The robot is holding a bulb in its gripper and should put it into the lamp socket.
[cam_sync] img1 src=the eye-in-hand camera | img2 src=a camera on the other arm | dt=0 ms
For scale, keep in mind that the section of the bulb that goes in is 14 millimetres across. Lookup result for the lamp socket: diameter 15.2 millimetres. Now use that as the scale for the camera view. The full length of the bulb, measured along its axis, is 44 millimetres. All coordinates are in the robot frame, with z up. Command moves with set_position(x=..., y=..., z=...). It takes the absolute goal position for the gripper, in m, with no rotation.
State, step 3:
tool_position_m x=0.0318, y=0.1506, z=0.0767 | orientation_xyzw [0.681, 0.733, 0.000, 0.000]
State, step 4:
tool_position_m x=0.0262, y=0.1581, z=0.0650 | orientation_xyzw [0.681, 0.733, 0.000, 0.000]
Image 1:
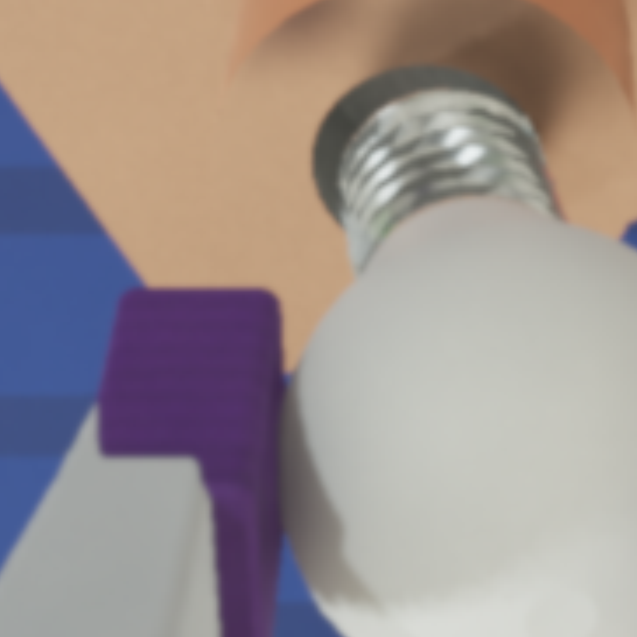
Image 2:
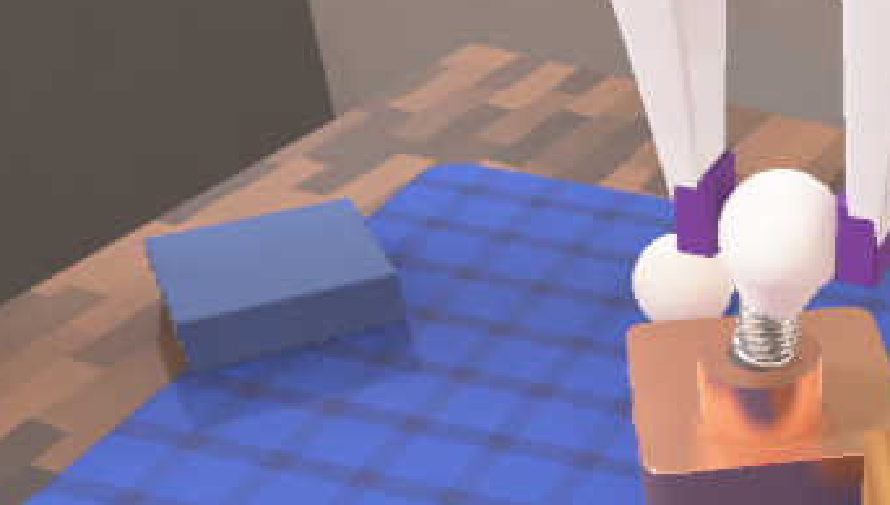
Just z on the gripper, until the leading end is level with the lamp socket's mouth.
set_position(x=0.0262, y=0.1581, z=0.0638)
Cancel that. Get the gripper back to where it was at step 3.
set_position(x=0.0318, y=0.1506, z=0.0767)
